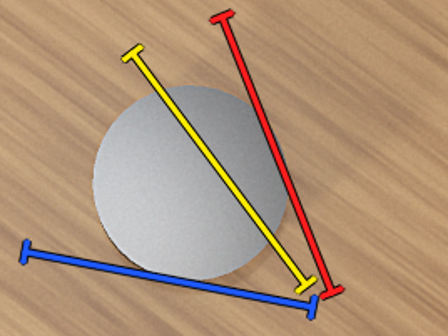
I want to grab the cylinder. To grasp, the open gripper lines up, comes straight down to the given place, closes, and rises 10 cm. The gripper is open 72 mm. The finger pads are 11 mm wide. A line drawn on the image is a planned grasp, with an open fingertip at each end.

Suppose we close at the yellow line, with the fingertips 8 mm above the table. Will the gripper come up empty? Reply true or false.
false
